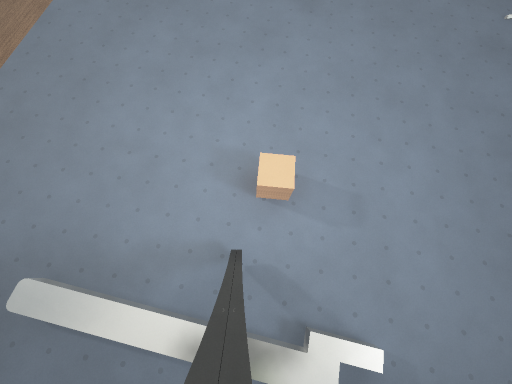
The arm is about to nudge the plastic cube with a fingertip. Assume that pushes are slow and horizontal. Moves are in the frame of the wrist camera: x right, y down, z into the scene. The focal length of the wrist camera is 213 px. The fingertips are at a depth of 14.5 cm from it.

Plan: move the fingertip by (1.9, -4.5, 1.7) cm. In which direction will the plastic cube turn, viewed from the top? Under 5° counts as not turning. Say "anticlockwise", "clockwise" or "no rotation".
clockwise

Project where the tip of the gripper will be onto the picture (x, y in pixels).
(264, 188)

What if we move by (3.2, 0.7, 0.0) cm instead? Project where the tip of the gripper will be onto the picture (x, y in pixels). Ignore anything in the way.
(284, 264)

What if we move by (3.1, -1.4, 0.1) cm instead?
(282, 234)
